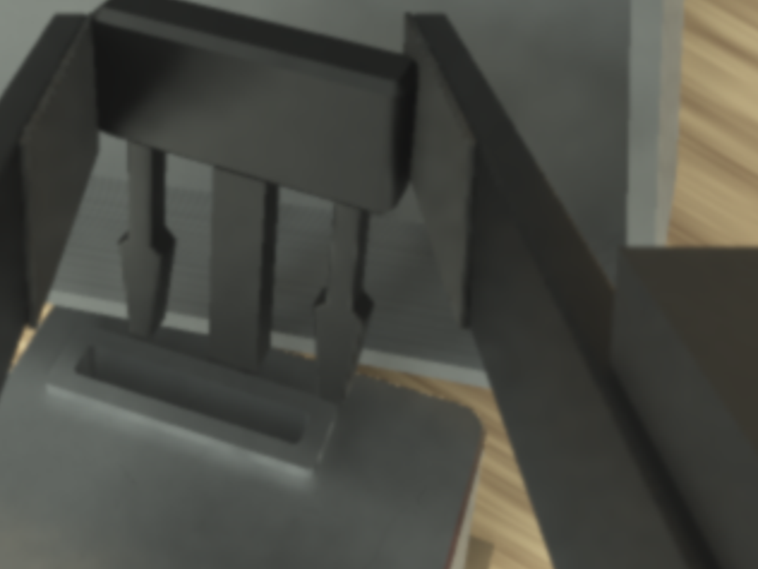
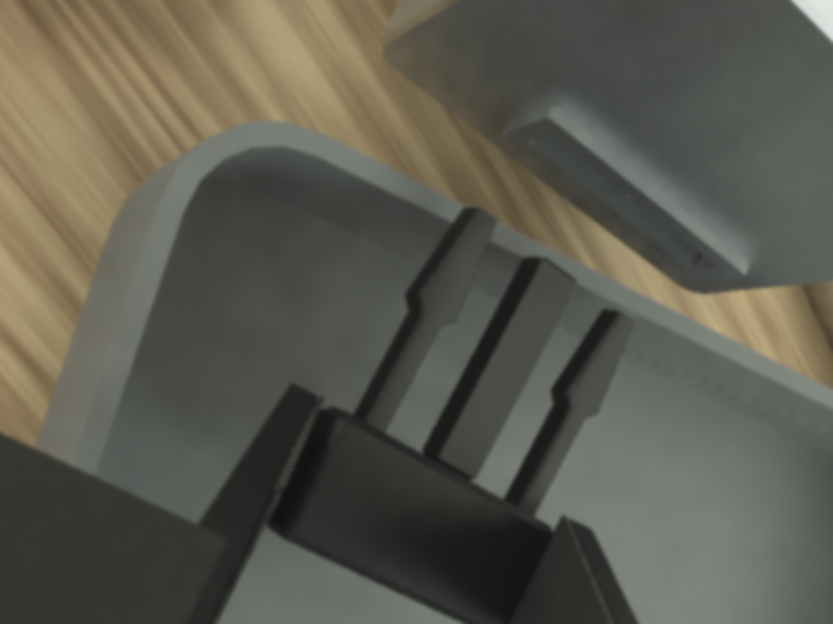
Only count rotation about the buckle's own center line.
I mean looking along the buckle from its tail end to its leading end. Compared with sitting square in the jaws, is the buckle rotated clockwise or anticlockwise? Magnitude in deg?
Clockwise, 24°
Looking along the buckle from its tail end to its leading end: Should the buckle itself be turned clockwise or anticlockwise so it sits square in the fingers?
Anticlockwise
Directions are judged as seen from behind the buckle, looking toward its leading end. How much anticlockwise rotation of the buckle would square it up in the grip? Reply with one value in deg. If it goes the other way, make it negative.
24
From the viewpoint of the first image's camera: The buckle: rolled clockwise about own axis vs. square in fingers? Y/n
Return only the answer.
Yes
